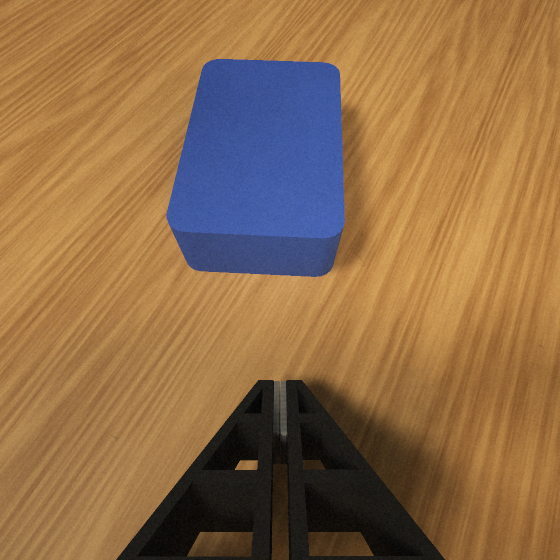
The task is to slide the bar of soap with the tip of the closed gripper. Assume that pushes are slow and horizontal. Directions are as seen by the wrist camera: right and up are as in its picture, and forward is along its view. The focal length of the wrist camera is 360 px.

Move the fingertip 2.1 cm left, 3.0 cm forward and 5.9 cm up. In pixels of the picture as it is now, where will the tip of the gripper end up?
(222, 208)

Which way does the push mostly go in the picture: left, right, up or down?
up

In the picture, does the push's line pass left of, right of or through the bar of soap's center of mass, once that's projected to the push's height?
Left of it

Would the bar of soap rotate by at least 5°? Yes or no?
Yes
